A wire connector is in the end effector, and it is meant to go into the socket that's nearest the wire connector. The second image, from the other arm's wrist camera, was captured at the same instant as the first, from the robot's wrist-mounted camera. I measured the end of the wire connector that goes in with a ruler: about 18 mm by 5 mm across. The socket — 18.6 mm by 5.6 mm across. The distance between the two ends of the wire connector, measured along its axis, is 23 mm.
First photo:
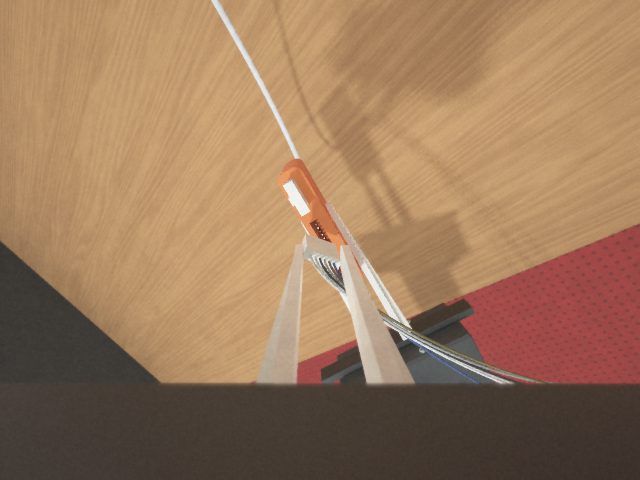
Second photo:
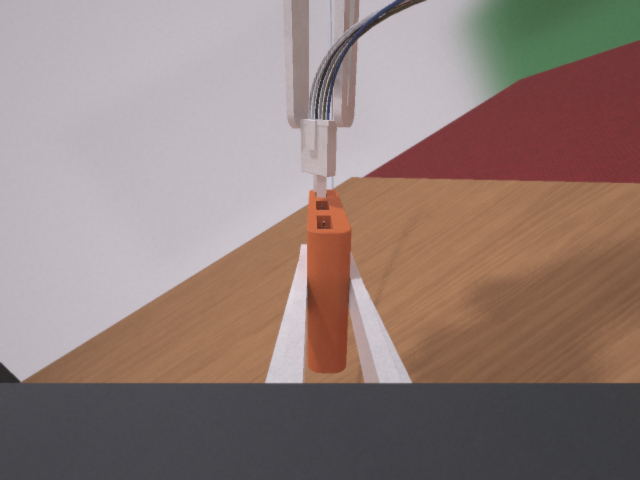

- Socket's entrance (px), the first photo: (321, 233)
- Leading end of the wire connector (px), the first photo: (318, 242)
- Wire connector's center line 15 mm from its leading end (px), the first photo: (321, 253)
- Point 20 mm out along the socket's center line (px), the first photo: (323, 244)
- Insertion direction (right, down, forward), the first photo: [-0.03, -0.32, 0.95]
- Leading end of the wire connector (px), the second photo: (317, 173)
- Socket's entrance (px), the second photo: (322, 205)
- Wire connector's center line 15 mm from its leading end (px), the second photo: (318, 138)
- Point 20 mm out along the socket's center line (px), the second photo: (322, 160)
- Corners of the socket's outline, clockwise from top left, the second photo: (315, 201), (327, 201), (329, 210), (316, 210)
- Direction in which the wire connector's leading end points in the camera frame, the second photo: [0.00, 0.93, 0.38]
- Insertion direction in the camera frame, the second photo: [0.00, 0.95, 0.32]
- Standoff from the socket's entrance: 14.3 mm
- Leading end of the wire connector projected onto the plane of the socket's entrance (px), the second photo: (317, 205)
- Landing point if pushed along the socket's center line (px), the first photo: (317, 234)
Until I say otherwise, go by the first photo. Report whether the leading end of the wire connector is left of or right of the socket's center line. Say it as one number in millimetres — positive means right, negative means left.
-2.1
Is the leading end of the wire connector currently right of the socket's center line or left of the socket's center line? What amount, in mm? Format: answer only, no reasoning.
Left, 2.1 mm
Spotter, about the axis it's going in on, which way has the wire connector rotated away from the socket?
Counterclockwise
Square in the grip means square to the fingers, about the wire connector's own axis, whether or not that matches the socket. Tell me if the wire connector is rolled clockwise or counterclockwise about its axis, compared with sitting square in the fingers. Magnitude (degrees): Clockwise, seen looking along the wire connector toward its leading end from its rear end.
Clockwise, 21°
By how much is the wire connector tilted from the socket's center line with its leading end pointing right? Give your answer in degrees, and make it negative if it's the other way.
-1
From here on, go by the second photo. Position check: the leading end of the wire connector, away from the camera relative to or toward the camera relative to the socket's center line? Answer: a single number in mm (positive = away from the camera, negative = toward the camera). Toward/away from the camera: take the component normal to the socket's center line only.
0.4
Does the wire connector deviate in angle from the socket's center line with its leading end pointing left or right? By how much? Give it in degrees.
0°
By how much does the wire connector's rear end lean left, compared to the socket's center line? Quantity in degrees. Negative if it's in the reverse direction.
0
